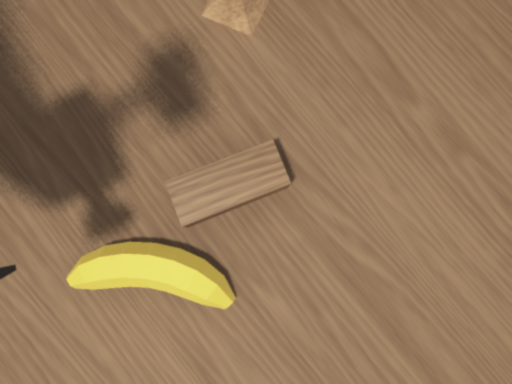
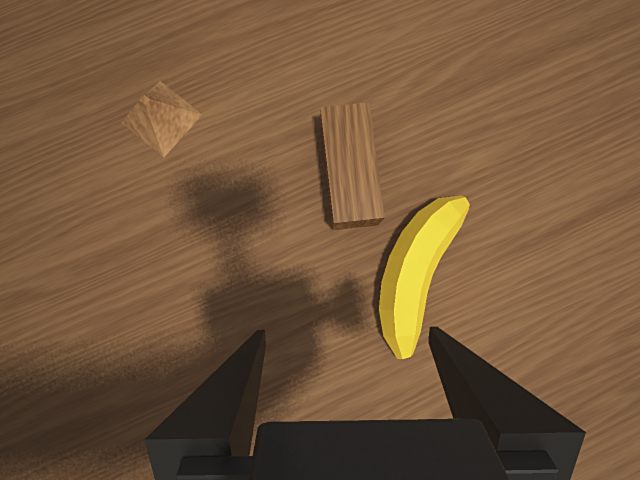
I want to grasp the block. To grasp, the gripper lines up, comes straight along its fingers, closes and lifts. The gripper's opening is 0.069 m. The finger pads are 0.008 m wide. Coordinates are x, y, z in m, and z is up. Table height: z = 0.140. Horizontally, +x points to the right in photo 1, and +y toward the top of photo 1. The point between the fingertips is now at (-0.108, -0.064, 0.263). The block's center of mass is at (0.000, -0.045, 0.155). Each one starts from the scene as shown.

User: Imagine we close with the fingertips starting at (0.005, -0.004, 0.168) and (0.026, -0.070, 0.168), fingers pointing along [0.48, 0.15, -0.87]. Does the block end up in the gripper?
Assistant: Yes

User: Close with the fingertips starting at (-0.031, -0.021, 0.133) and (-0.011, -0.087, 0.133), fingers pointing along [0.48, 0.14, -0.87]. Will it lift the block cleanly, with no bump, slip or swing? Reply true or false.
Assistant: false

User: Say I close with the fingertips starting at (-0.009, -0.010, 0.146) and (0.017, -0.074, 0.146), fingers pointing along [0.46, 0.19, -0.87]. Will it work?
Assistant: Yes
